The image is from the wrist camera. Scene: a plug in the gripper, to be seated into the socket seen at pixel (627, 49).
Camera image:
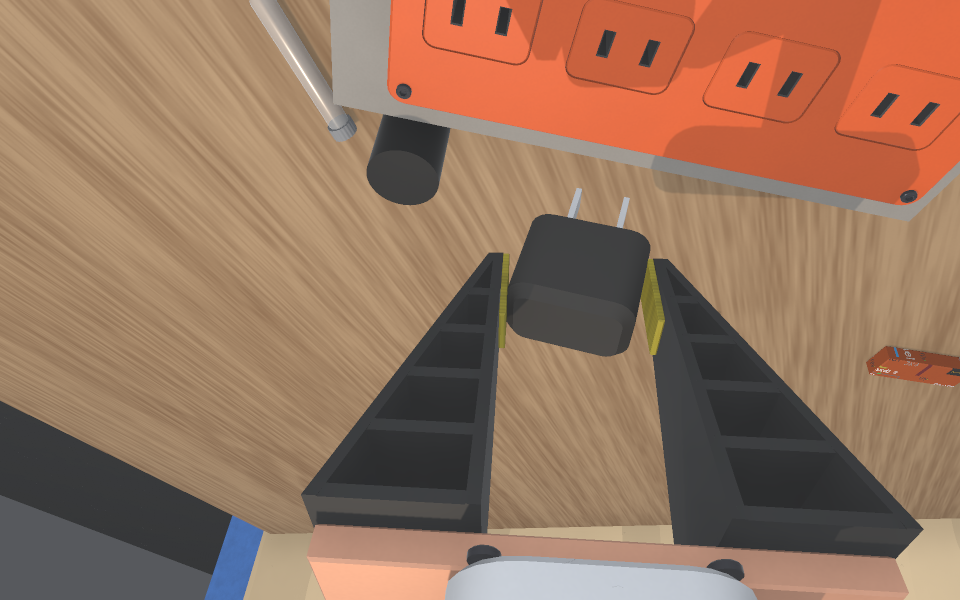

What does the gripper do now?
Swing the plug's back end 11 degrees right and 4 degrees to the far side, pivoting on its tip. Twist it 11 degrees clockwise, as seen from its back end. Shift the plug 8.1 mm right and 18.3 mm to the near side. Then guide it straight in.
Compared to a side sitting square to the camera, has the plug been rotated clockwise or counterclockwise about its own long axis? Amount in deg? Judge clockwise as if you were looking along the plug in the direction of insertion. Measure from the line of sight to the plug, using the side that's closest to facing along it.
5 degrees counterclockwise
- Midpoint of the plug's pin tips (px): (601, 200)
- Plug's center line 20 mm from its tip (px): (586, 253)
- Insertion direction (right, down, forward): [0.10, -0.81, 0.58]
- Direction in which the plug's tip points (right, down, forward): [0.29, -0.76, 0.59]
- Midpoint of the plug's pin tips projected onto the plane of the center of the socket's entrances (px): (601, 106)
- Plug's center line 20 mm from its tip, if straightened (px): (602, 257)
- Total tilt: 12 degrees
